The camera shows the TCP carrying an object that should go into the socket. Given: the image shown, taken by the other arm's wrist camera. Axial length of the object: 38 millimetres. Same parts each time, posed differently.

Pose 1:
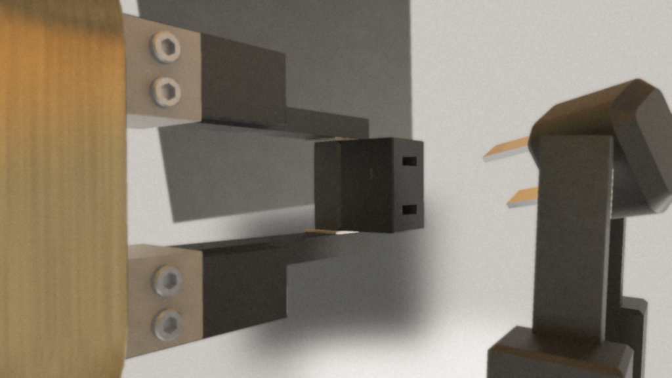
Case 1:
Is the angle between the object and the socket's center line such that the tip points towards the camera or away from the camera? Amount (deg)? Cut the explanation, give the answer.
Away, 18.6°

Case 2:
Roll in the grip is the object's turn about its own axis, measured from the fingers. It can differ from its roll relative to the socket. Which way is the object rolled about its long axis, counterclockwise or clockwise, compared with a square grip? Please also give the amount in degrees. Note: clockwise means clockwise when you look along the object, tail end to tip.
Counterclockwise, 26.1°

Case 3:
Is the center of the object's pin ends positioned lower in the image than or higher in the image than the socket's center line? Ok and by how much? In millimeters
Higher, 2 mm

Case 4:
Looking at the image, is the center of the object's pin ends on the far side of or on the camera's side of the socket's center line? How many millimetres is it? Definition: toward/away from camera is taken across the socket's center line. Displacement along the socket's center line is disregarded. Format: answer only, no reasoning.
Far side, 4 mm

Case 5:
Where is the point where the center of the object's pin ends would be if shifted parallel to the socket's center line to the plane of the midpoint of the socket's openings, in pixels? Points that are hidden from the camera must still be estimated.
(416, 178)

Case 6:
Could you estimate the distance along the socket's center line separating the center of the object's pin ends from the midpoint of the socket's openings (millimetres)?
23 mm

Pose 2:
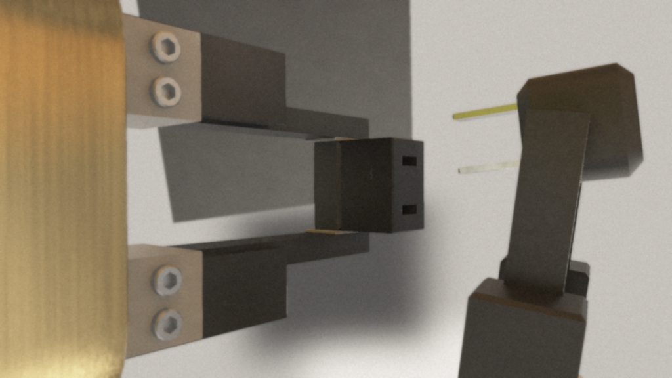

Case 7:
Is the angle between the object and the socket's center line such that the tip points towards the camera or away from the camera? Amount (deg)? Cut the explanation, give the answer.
Towards, 11.0°

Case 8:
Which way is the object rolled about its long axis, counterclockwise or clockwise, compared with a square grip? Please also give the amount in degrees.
Clockwise, 1.5°

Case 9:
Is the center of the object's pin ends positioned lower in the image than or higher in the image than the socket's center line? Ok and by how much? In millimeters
Higher, 10 mm

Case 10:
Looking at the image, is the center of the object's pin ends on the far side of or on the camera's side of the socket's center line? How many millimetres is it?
Camera's side, 2 mm

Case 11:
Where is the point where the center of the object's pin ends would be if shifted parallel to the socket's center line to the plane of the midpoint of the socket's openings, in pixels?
(404, 147)

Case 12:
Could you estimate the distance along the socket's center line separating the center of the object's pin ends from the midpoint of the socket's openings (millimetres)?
15 mm

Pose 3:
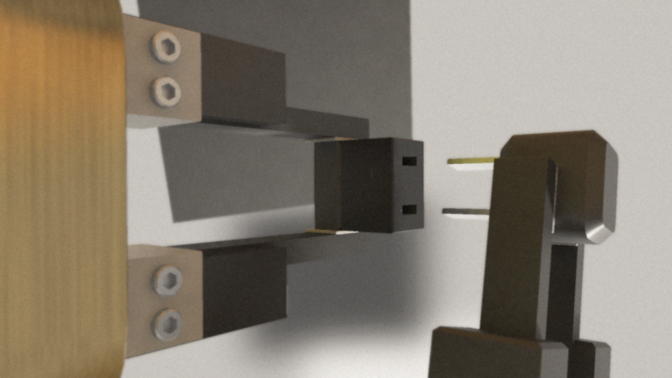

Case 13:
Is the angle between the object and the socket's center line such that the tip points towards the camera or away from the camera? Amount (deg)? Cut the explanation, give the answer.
Away, 0.5°

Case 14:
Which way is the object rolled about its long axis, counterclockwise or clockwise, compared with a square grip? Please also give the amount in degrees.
0.0°

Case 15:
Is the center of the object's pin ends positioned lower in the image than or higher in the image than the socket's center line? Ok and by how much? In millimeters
Lower, 1 mm

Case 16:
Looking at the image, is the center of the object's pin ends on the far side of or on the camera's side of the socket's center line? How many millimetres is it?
Far side, 4 mm

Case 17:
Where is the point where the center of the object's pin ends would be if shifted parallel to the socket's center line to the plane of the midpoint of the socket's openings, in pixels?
(417, 188)

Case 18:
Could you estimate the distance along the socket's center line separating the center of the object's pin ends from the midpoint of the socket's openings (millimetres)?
9 mm

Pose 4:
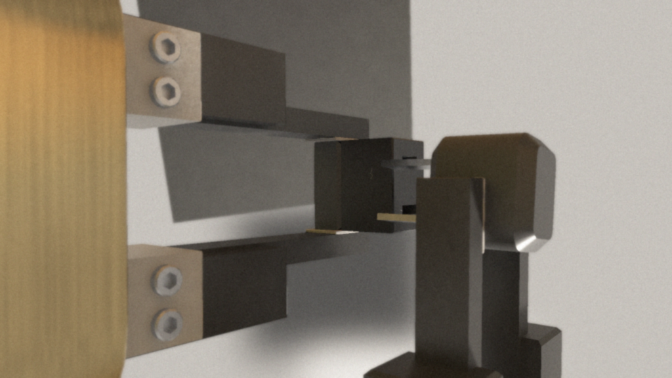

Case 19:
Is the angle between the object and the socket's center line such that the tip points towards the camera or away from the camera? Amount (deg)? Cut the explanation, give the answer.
0.0°

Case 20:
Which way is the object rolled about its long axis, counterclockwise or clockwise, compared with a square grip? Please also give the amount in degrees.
Clockwise, 6.9°

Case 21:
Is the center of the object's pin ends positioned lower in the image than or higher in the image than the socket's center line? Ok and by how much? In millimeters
Lower, 1 mm

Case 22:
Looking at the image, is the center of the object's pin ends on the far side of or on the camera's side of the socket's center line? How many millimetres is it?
Camera's side, 12 mm

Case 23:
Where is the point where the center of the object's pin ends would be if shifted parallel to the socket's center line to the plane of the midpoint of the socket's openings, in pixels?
(383, 191)

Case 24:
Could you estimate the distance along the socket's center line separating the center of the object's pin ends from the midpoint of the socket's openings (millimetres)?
1 mm

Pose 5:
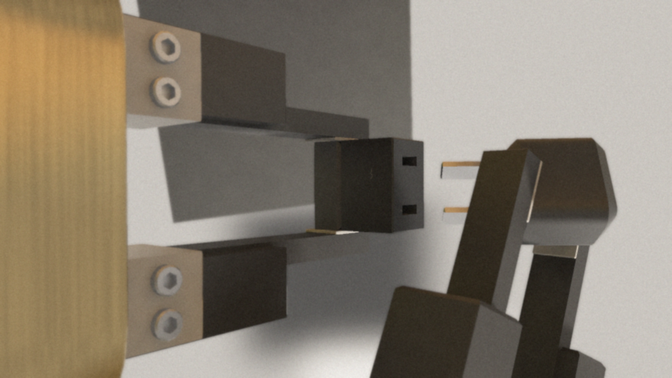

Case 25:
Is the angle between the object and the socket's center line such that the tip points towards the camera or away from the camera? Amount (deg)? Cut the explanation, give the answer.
Towards, 30.6°

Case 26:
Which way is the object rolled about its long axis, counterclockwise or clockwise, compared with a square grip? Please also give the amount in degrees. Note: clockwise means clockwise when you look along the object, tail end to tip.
Counterclockwise, 0.6°

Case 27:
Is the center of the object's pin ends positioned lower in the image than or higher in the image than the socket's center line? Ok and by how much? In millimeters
Lower, 2 mm

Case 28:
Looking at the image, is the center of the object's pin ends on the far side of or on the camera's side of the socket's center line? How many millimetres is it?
Camera's side, 2 mm

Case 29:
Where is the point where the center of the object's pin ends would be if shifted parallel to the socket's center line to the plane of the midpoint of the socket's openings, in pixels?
(406, 192)

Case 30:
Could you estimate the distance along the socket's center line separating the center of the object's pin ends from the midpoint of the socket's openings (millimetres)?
10 mm

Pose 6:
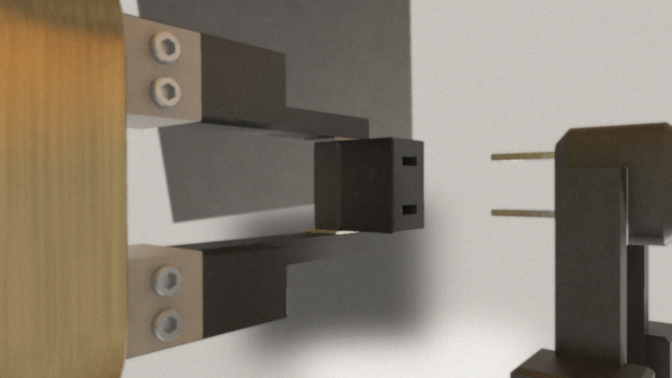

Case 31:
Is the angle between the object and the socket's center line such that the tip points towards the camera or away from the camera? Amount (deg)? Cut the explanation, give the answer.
0.0°

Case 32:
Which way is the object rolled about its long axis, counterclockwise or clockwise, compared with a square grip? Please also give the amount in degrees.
0.0°

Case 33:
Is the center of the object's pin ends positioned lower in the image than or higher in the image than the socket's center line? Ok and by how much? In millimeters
0 mm

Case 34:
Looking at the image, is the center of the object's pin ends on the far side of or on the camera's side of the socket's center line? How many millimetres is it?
0 mm

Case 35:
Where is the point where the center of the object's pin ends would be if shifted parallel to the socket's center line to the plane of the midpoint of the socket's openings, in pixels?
(409, 185)

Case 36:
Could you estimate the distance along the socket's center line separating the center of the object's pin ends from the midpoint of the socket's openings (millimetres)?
23 mm

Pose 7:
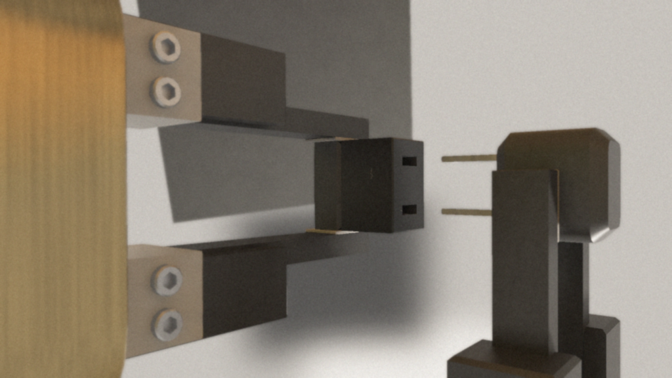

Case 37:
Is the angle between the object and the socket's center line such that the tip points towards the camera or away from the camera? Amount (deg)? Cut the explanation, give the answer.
Towards, 0.1°

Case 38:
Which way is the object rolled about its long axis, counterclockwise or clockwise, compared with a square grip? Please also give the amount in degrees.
0.0°

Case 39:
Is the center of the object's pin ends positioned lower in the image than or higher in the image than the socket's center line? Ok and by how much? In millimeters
0 mm

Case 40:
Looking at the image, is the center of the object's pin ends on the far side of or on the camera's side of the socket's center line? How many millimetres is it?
0 mm

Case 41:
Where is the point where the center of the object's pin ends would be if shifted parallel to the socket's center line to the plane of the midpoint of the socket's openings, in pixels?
(408, 185)

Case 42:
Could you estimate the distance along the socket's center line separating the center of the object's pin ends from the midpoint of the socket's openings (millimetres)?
11 mm

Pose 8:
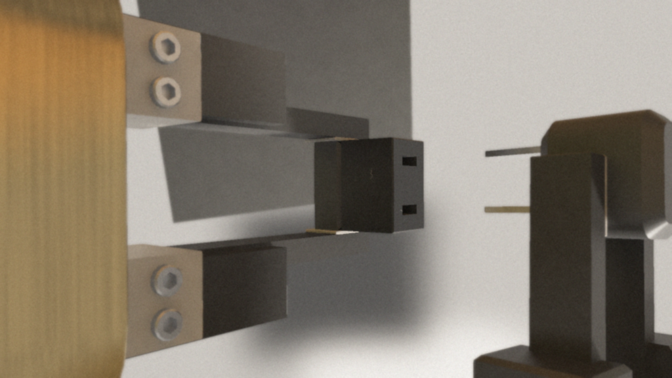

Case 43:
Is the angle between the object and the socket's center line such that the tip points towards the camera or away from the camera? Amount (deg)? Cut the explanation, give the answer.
Away, 9.4°

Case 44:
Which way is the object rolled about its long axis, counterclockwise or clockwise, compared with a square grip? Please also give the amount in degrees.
0.0°

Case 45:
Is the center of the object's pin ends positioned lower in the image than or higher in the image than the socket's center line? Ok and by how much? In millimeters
Higher, 1 mm

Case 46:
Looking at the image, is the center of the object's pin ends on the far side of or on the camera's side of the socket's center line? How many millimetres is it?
Camera's side, 2 mm

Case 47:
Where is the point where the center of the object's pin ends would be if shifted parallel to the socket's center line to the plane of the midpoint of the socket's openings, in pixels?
(406, 183)

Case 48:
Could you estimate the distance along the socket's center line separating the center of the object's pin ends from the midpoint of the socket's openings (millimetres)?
23 mm
